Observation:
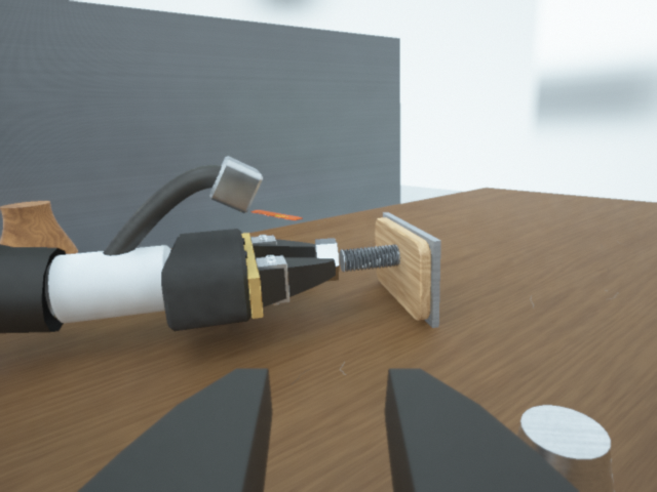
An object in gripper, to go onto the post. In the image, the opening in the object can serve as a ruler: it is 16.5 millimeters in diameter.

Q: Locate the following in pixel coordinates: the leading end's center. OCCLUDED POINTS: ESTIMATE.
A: [336, 258]
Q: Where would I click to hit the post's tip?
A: [341, 261]
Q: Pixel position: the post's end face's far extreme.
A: [339, 261]
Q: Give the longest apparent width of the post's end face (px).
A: 21 px
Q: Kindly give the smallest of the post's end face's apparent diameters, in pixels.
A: 4 px
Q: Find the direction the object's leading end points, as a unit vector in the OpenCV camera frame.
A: [0.99, -0.07, 0.07]
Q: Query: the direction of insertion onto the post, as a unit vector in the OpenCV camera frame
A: [0.98, -0.10, 0.18]
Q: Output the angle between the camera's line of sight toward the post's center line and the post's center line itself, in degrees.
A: 78 deg
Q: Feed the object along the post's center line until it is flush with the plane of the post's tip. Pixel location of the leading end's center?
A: [341, 258]
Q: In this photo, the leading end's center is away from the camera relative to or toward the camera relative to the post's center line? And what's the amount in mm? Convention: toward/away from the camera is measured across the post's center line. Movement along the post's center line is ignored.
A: Can't tell exactly from this view: probably between 7.0 mm toward and 7.0 mm away. A closer look or another angle would help.
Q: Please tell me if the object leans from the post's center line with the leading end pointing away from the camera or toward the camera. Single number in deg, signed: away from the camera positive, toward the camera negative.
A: -6
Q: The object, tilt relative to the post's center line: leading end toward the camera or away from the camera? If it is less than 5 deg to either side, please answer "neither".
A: toward
